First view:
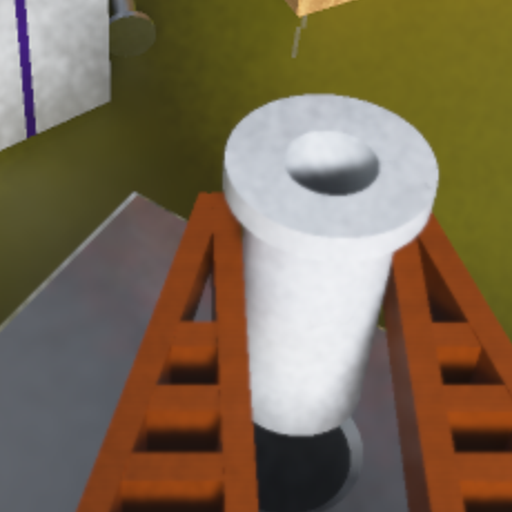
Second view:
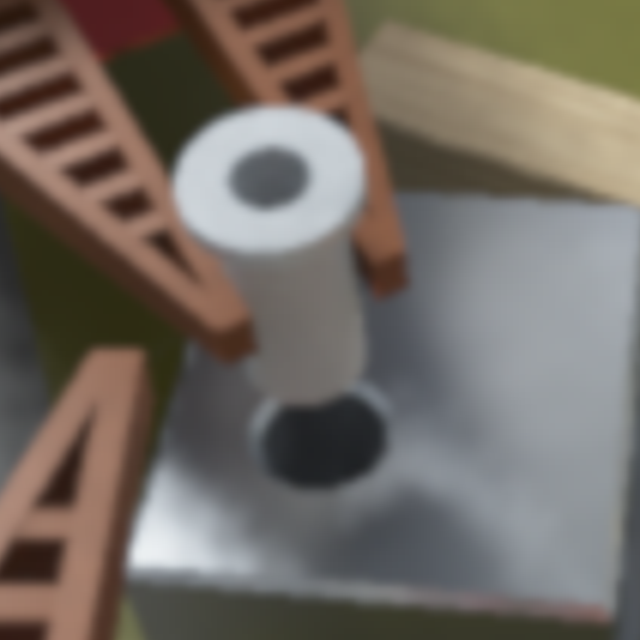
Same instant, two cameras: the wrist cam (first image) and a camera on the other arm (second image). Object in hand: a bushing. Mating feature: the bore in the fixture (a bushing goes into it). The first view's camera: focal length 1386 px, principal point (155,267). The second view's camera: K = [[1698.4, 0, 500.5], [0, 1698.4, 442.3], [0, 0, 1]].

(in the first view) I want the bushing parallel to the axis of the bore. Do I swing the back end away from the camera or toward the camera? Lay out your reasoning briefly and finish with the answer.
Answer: If it were straight, the bushing would be seen about 35° from end-on
It's seen about 39° from end-on
Its back end leans 39 - 35 = 4° away from the camera, so its leading end points toward the camera
=> toward
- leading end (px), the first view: (294,381)
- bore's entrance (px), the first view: (282,447)
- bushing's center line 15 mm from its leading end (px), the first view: (318,239)
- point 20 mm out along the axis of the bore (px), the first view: (306,293)
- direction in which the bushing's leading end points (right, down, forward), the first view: [-0.03, 0.69, 0.73]
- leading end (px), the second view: (305,355)
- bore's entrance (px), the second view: (322,431)
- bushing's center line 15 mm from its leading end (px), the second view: (281,239)
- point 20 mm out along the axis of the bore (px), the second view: (291,275)
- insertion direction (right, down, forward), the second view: [0.04, 0.60, 0.80]
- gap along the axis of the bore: 9.9 mm
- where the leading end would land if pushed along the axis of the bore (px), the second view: (320,428)
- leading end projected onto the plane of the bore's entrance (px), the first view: (283,452)
